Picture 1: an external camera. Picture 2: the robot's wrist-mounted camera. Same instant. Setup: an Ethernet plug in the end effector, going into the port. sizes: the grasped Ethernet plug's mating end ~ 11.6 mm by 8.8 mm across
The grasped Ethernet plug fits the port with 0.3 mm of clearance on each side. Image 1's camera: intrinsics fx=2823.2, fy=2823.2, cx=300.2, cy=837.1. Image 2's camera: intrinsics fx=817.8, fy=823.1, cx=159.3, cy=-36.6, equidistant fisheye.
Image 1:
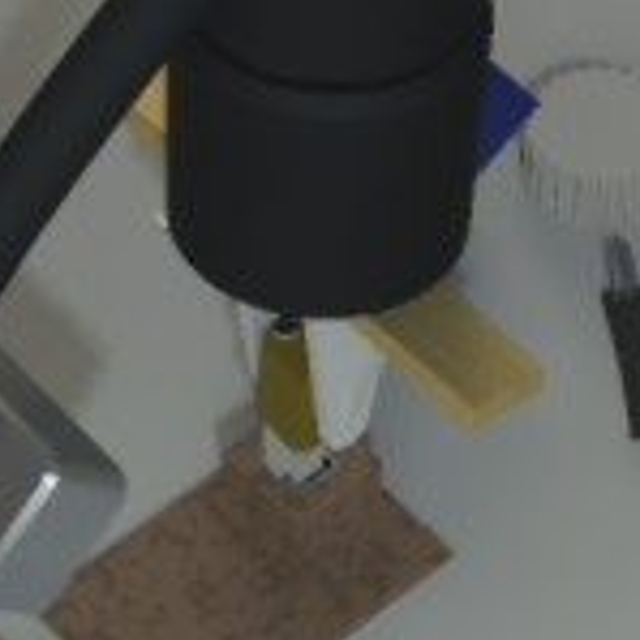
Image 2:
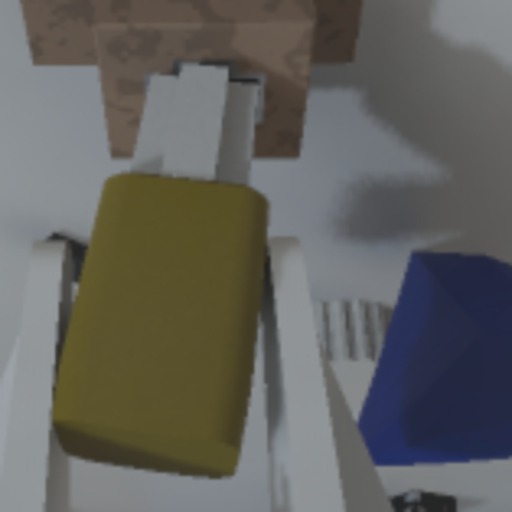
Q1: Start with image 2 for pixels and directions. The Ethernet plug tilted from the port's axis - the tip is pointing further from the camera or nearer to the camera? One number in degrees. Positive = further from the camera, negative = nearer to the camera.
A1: -1
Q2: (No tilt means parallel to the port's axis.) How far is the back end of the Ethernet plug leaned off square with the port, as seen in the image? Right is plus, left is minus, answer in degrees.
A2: -7°
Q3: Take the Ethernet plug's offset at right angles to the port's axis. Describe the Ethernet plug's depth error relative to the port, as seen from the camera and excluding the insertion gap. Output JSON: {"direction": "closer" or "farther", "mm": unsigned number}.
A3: {"direction": "closer", "mm": 3.0}
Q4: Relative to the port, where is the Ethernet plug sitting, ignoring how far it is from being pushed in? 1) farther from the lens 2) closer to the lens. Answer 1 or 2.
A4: 2
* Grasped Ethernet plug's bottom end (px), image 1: (291, 456)
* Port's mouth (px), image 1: (302, 455)
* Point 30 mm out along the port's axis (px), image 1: (299, 364)
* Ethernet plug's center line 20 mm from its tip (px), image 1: (299, 403)
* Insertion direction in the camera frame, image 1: [0.02, 0.48, 0.88]
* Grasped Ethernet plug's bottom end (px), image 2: (204, 97)
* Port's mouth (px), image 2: (205, 99)
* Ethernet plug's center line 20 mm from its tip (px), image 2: (179, 255)
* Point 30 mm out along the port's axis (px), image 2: (204, 339)
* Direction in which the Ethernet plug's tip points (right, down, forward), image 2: [0.16, -0.64, 0.76]
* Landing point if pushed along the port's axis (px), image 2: (204, 82)
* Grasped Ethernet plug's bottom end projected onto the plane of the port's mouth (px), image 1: (291, 463)
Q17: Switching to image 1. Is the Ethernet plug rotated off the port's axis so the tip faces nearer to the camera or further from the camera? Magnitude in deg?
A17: 4 degrees further
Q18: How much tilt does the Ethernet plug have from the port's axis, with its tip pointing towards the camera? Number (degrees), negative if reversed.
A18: -4
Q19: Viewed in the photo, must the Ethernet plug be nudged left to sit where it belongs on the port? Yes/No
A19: No
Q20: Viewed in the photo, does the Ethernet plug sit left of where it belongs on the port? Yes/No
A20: Yes
